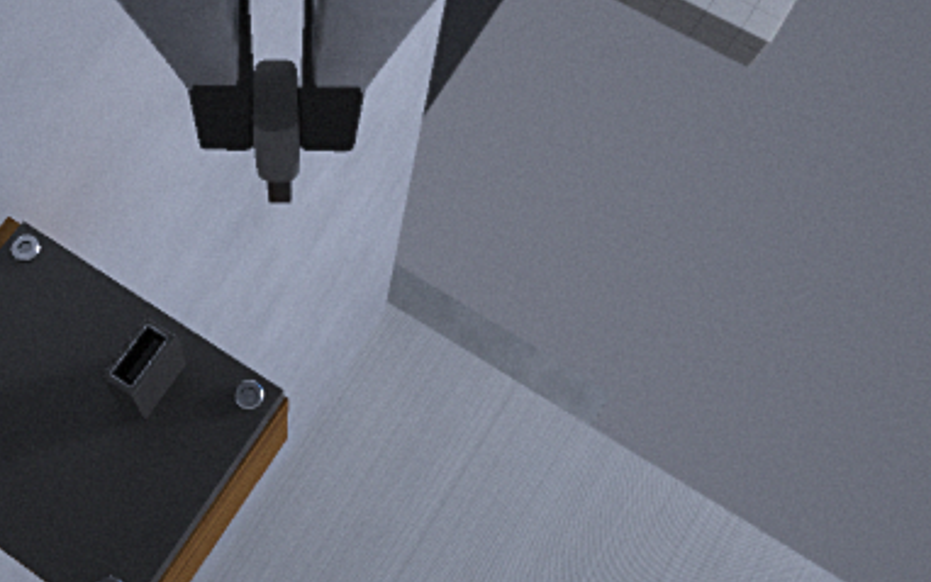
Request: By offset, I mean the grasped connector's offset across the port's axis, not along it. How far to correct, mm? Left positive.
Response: 34 mm
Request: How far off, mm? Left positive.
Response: -34 mm
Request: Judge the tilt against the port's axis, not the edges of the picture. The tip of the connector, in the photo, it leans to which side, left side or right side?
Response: right
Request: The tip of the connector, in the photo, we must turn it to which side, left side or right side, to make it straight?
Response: left
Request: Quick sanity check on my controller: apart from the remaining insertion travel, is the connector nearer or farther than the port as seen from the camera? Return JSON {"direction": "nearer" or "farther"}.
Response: {"direction": "farther"}
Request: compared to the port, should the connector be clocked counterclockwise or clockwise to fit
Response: clockwise
